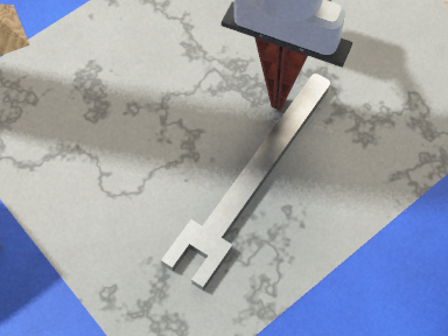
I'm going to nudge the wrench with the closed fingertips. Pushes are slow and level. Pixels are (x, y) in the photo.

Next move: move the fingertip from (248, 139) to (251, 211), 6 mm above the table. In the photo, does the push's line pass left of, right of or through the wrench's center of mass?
Through it

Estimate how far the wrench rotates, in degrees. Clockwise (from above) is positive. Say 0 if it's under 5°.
0
